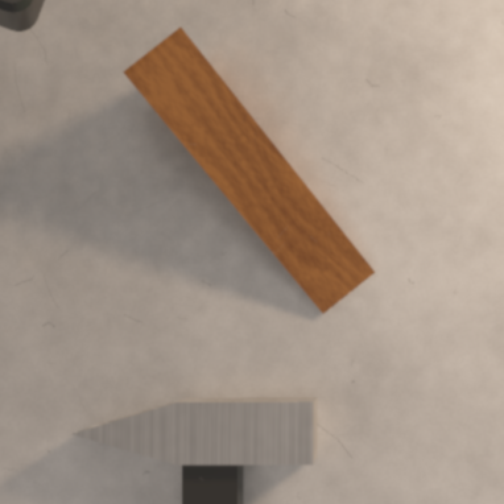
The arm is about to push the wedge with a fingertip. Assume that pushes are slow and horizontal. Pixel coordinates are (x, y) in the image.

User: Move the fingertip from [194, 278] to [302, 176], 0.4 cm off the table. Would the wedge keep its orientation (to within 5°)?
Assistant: No
